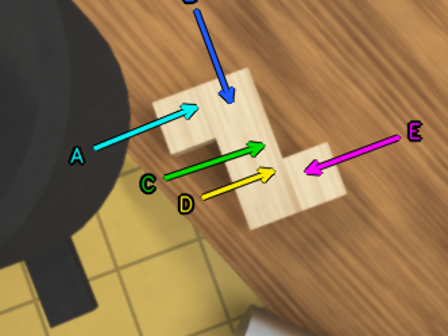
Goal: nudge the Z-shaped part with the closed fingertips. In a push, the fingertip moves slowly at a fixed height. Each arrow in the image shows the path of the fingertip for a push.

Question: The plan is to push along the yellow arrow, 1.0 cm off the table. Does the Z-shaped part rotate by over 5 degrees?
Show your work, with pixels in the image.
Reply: The push goes from [203, 197] to [271, 171].
In the image, it goes mostly right.
The center of mass is at [248, 149].
The push's line passes below the center of mass.
Pushing right, below the center of mass, turns it counterclockwise.
Answer: Yes
